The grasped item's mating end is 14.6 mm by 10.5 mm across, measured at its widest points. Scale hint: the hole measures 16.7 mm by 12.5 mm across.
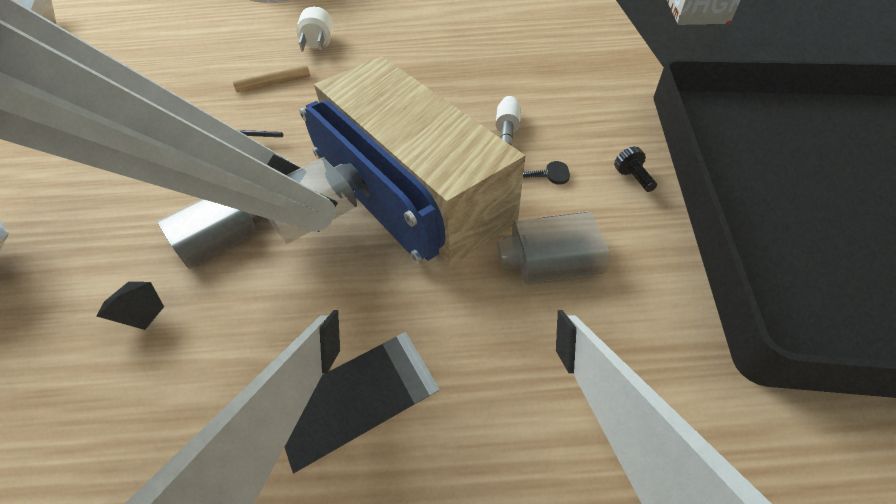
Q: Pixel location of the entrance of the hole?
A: [359, 182]

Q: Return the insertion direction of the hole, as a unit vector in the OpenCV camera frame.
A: [0.79, -0.50, 0.36]

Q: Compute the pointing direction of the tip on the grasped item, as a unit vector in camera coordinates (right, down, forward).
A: [0.79, -0.50, 0.35]

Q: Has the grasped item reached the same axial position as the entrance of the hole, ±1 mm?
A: yes

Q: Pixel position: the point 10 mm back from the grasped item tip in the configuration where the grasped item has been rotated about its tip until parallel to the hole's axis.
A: [336, 183]

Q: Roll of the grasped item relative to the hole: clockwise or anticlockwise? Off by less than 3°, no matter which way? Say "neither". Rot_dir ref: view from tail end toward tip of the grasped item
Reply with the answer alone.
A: neither

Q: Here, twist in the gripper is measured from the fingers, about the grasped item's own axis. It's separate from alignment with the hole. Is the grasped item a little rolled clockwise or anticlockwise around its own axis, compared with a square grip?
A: clockwise

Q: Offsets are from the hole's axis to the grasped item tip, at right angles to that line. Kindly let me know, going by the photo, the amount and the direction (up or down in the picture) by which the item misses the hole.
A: Up, 4.1 mm

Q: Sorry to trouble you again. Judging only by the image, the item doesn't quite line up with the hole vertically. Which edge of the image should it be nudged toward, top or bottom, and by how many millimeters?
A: Bottom, 4.1 mm

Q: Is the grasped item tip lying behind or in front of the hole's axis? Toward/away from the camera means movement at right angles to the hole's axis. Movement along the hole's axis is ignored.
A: in front

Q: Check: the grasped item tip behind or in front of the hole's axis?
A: in front

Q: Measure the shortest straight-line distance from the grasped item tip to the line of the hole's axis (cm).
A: 0.52
